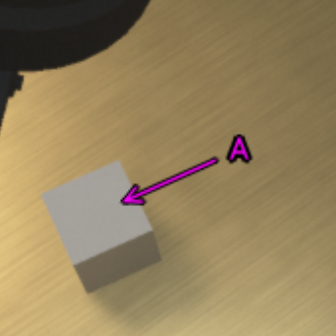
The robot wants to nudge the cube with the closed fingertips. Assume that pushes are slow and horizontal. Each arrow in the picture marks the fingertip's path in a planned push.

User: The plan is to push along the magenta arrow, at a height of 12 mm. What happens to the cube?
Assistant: It slides, and turns counterclockwise by about 10° (seen from above).
